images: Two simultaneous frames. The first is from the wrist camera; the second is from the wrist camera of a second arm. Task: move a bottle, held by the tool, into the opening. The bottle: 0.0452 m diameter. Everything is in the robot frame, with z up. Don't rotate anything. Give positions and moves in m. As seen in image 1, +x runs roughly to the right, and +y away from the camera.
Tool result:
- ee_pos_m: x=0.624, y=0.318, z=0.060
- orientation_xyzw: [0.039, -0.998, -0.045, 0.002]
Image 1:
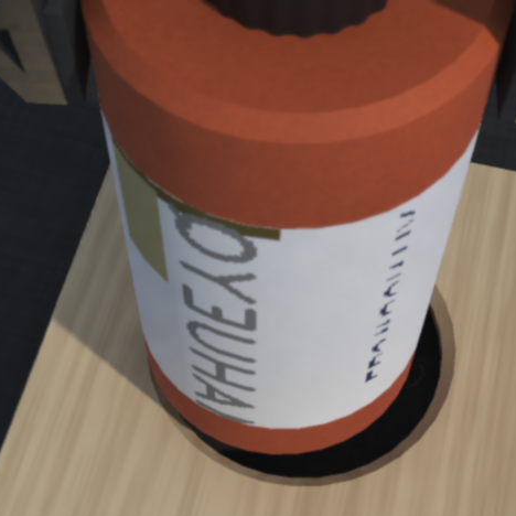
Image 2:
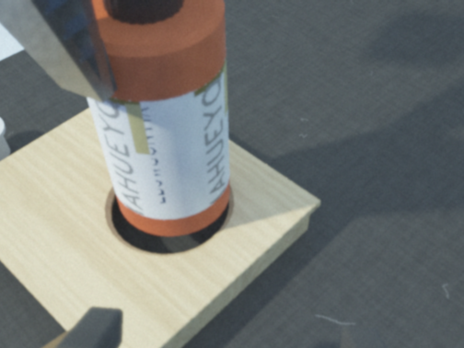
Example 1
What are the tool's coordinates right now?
x=0.624, y=0.318, z=0.060

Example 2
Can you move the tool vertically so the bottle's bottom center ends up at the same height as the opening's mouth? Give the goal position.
x=0.624, y=0.318, z=0.058
